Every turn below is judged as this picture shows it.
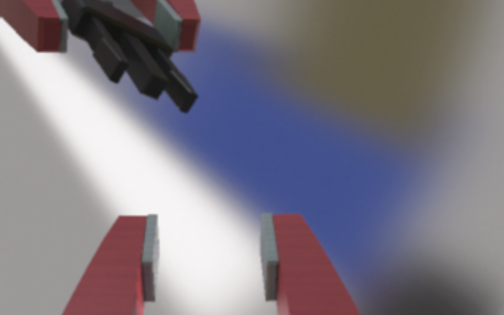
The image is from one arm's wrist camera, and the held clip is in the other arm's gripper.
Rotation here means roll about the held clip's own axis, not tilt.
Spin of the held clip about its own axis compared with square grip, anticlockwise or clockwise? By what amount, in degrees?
clockwise, 25 degrees
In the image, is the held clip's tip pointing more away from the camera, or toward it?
toward
